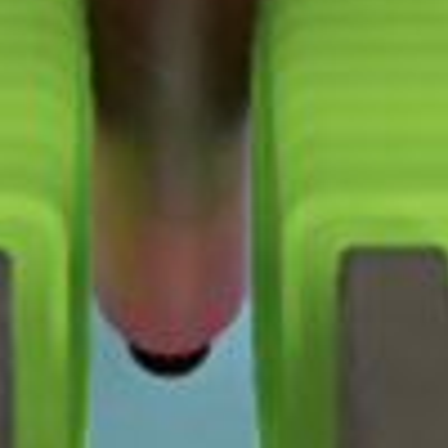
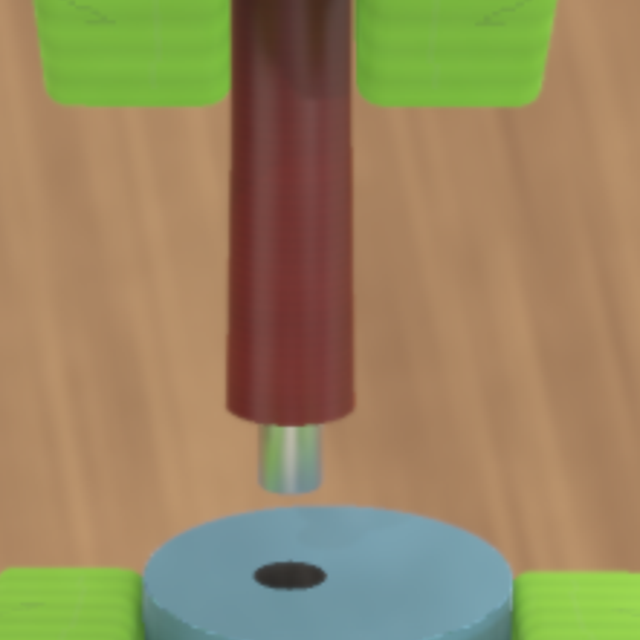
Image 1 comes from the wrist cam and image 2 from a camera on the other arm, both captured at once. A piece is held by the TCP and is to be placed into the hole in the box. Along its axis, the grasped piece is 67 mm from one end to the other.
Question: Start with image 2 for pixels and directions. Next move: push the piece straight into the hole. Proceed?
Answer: Yes. It's lined up and straight, so push it straight in.
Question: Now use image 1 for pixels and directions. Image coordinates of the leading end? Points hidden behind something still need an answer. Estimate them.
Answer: (169, 303)
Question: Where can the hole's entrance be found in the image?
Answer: (169, 335)
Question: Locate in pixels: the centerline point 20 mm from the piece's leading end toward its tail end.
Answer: (170, 185)
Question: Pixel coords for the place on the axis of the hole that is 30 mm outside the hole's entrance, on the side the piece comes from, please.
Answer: (170, 160)
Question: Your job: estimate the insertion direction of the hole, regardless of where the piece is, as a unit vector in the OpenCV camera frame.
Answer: [0.00, 0.43, 0.90]
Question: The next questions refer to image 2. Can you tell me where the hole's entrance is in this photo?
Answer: (289, 575)
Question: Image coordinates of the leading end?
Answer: (290, 483)
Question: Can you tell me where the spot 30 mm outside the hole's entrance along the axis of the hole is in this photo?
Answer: (291, 102)
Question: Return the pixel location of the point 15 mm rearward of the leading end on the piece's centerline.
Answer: (290, 248)
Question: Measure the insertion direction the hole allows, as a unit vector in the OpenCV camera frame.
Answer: [-0.01, 0.93, 0.38]
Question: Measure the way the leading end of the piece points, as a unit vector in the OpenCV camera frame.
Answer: [-0.01, 0.93, 0.38]
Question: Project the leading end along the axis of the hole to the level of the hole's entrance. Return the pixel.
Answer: (289, 575)
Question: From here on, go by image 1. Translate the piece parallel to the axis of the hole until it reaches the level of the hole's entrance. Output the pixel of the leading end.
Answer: (169, 335)
